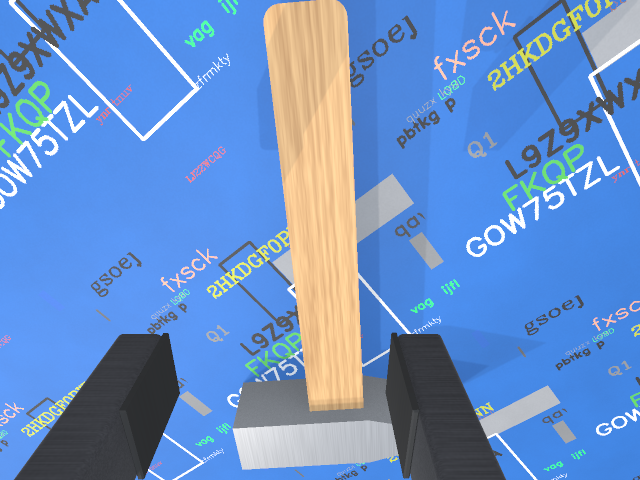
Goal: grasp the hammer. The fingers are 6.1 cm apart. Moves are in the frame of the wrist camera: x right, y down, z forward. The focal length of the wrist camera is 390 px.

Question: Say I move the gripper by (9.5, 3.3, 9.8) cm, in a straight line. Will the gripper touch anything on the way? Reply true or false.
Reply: true
